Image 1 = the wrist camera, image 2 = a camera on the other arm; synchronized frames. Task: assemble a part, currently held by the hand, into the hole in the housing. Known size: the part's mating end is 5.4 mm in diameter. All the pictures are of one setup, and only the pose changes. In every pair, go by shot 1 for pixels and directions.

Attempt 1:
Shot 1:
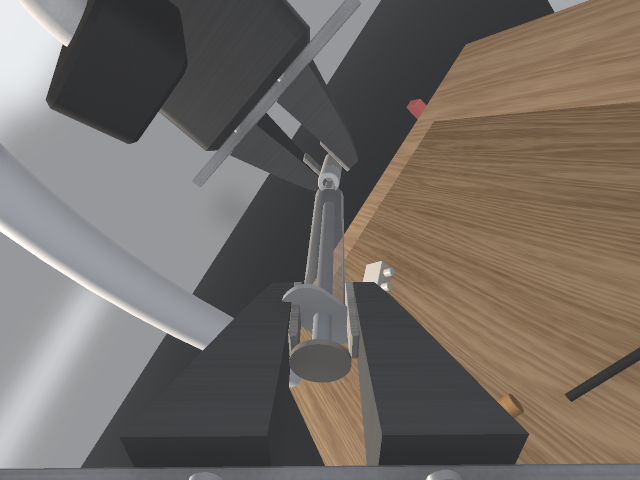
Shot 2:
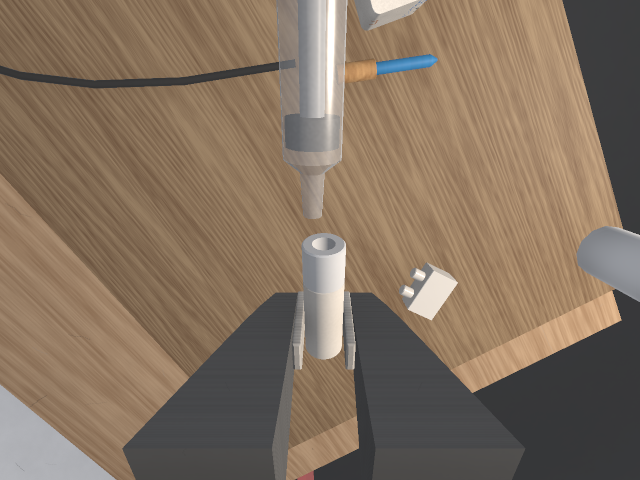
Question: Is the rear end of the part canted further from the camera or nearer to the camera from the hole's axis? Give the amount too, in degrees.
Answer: Further, 3.5°

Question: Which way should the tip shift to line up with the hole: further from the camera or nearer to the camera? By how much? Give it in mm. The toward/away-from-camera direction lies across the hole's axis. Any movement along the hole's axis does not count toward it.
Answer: Further, 2.6 mm

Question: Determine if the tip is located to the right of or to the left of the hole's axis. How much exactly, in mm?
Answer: Right, 1.0 mm
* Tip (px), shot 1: (330, 184)
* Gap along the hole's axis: 8.3 mm

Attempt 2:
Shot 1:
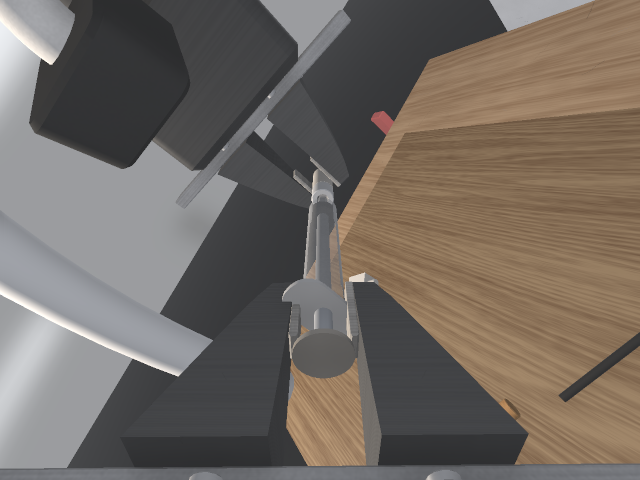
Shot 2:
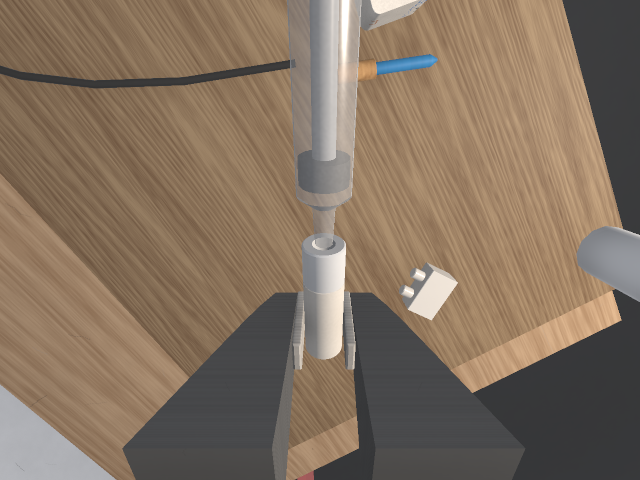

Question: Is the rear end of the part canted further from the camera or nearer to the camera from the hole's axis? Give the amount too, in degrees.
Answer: 0.0°

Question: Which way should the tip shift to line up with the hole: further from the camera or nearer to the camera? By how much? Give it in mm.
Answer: 0.0 mm

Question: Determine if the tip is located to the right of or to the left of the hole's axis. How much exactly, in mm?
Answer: 0.0 mm
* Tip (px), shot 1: (322, 199)
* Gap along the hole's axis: 0.2 mm

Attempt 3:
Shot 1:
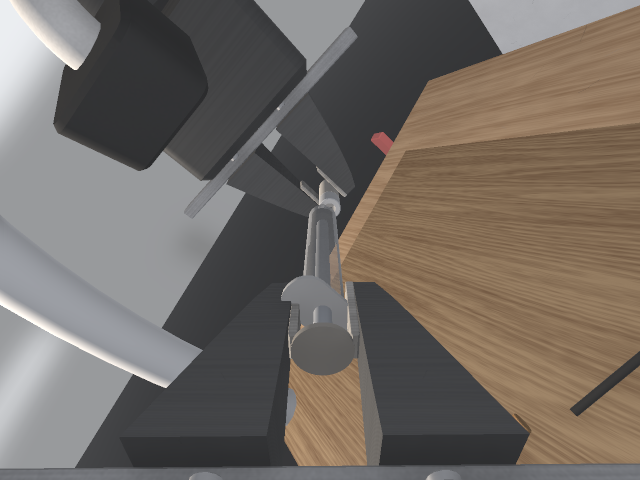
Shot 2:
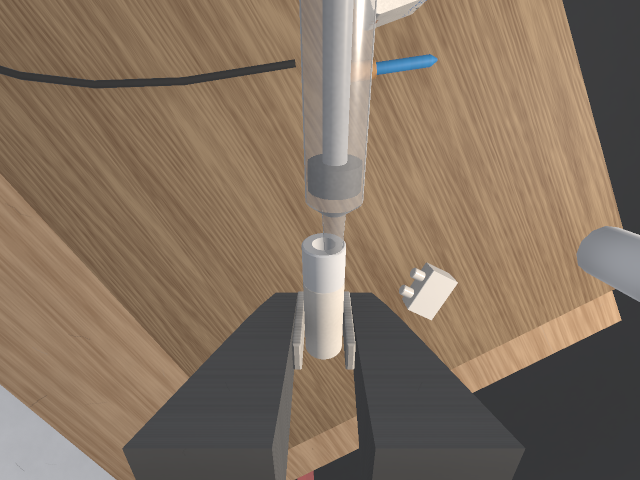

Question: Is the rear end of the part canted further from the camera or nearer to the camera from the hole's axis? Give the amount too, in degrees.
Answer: 0.0°

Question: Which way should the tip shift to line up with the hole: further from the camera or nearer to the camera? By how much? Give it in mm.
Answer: Further, 0.6 mm

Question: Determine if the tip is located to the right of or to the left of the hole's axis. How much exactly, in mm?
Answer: Left, 3.7 mm
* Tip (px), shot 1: (322, 207)
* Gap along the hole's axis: 0.2 mm

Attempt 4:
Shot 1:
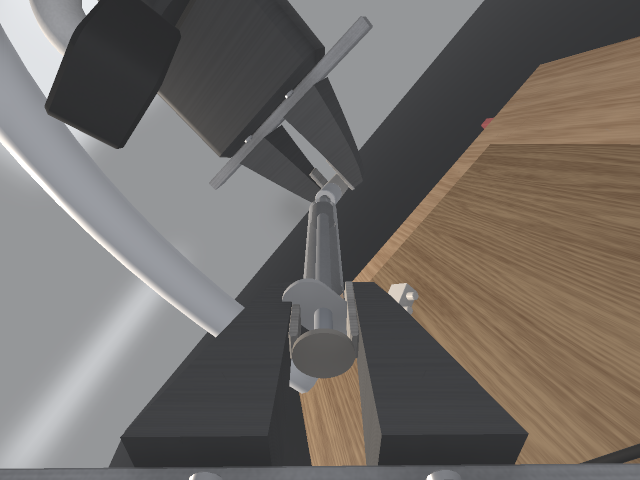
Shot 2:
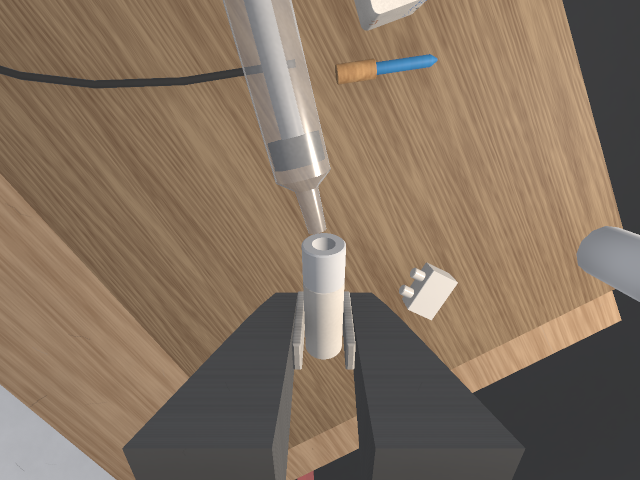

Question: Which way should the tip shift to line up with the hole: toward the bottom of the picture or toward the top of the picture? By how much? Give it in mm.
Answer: Down, 2.1 mm

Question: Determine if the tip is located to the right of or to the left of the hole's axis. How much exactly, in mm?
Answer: Right, 0.1 mm
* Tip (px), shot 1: (322, 199)
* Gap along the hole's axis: 4.6 mm

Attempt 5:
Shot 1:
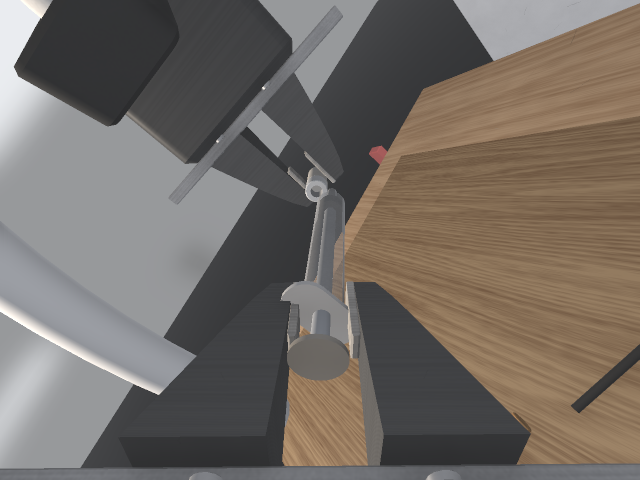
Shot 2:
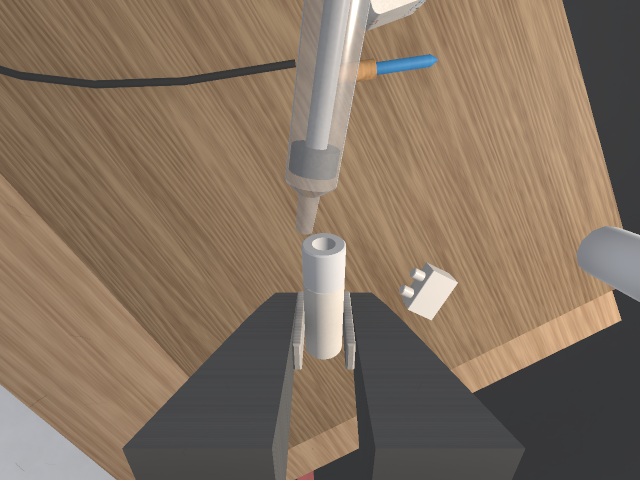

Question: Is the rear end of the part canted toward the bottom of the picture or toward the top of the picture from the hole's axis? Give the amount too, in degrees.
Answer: Down, 9.2°

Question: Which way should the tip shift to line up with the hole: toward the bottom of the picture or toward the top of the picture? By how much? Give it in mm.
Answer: Up, 0.3 mm

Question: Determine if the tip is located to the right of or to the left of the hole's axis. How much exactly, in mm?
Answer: Right, 7.6 mm
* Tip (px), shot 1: (332, 192)
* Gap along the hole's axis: 0.5 mm
